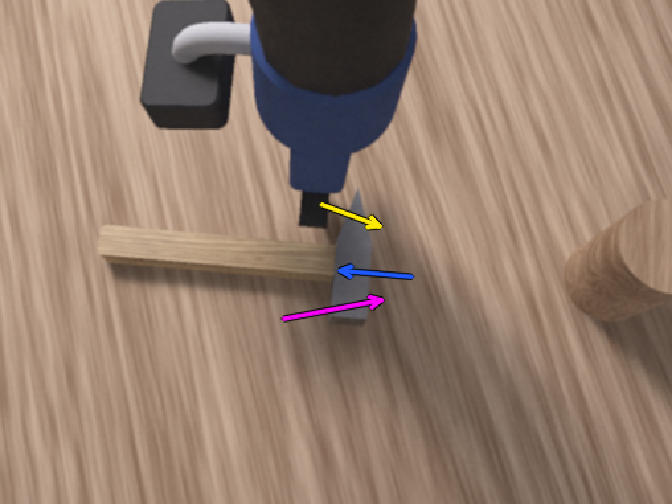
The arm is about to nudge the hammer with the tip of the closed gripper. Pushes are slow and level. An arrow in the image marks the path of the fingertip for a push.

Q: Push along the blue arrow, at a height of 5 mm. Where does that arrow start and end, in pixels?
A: From (411, 276) to (340, 270)

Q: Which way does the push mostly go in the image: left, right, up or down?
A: left

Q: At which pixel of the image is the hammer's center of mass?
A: (337, 267)

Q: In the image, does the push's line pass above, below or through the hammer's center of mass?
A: Through it

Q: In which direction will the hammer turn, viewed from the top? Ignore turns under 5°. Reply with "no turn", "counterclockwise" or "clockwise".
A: no turn
